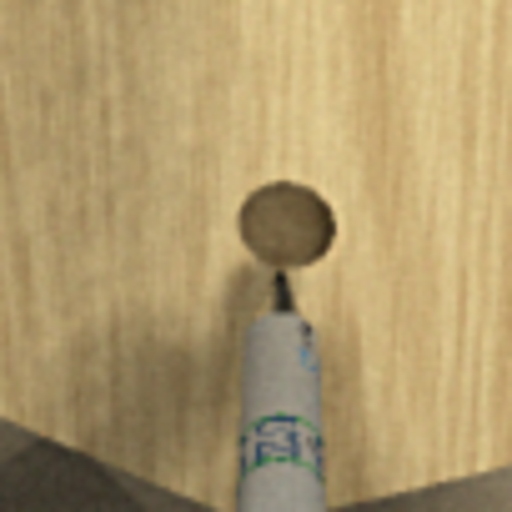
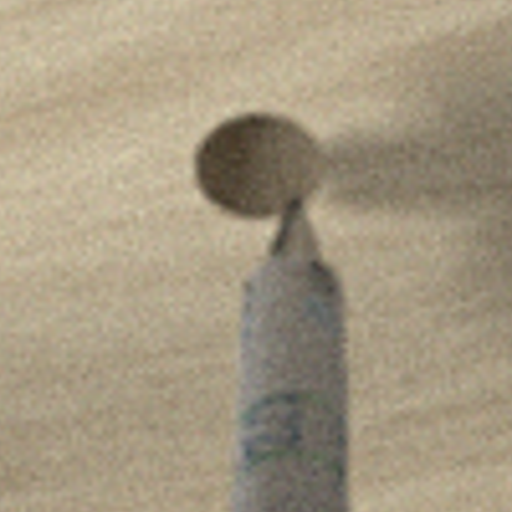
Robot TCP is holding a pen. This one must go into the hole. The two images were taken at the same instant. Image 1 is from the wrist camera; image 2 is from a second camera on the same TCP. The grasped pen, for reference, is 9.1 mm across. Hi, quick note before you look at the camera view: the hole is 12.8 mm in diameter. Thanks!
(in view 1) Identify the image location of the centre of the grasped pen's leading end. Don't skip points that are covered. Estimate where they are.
(281, 274)
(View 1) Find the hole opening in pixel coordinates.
(286, 225)
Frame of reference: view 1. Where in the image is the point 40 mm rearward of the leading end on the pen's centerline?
(281, 453)
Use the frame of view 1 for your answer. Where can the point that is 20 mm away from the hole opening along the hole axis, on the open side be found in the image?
(266, 301)
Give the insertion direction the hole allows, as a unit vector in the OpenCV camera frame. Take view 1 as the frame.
[0.12, -0.46, 0.88]
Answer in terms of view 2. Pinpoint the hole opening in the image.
(259, 167)
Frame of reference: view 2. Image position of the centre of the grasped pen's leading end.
(295, 199)
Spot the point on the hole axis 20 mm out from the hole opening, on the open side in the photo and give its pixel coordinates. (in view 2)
(261, 295)
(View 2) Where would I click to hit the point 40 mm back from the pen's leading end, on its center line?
(291, 444)
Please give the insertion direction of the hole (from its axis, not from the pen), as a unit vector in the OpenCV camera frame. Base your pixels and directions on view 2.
[-0.03, -0.57, 0.82]
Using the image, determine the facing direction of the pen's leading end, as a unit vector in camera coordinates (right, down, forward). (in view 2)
[0.00, -0.46, 0.89]
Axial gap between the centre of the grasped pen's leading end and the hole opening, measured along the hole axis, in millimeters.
6.7 mm
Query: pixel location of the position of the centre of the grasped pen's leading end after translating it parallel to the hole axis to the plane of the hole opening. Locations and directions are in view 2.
(293, 158)
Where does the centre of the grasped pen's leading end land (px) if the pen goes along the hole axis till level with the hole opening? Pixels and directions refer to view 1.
(287, 249)
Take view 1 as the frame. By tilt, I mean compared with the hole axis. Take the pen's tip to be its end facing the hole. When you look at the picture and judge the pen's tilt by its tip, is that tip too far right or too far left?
The tip is too far left.
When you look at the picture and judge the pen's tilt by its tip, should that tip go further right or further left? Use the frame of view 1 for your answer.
The tip should go further right.
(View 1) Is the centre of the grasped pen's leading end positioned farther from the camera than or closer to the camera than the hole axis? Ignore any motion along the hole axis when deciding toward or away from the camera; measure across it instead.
Farther
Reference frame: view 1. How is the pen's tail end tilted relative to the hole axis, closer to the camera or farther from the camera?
Closer
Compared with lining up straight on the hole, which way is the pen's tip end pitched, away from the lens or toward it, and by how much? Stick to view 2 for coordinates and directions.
Away from the lens, 6.9°
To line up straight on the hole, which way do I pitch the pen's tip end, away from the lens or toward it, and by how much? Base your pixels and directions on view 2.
Toward the lens, 6.9°
